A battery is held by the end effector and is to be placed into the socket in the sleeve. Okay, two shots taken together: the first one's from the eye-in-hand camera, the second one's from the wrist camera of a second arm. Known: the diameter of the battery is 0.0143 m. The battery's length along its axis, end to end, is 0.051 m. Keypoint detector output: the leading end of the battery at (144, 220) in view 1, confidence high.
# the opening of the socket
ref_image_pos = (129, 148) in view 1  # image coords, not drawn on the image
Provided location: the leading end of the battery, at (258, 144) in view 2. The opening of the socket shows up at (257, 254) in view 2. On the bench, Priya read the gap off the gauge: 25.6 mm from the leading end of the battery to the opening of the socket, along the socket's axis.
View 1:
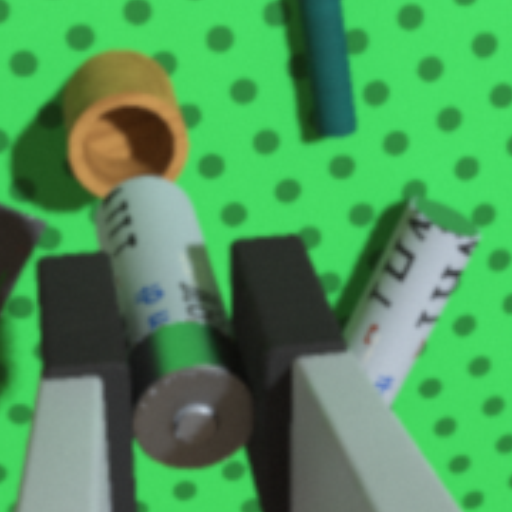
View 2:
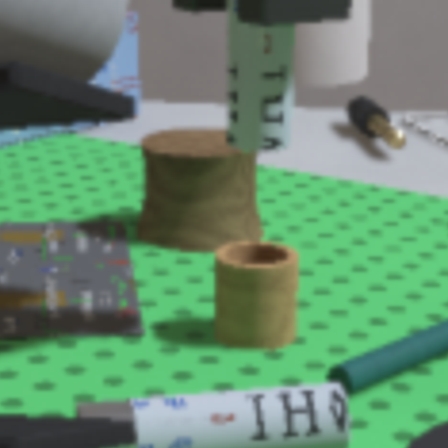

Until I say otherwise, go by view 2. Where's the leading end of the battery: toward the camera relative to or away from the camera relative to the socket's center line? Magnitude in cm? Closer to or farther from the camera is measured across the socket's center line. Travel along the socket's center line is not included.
0.00 cm
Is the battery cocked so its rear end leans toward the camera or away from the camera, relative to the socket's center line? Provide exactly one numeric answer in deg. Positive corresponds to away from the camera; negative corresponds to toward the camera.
-1
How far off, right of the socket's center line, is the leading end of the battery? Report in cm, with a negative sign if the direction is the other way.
0.00
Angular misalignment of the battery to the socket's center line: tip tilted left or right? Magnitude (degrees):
Left, 1 deg
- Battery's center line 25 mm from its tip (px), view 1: (167, 309)
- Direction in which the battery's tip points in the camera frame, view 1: [-0.04, -0.46, 0.89]
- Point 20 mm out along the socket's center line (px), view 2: (258, 168)
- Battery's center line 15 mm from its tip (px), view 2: (260, 78)
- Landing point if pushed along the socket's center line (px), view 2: (257, 254)
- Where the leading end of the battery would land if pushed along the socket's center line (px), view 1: (129, 148)
